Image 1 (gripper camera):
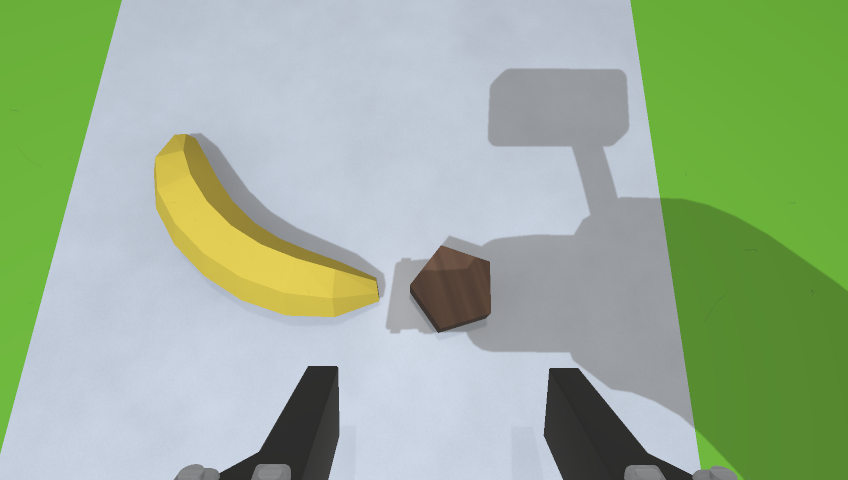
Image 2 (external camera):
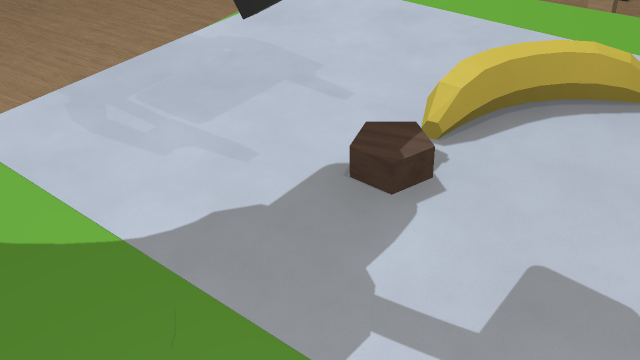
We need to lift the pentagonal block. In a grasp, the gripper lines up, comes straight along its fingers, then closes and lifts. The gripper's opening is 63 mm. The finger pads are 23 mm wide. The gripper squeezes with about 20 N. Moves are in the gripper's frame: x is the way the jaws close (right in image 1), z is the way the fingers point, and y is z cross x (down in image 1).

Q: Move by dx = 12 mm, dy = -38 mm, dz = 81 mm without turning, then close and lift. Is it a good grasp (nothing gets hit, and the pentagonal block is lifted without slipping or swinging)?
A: No.
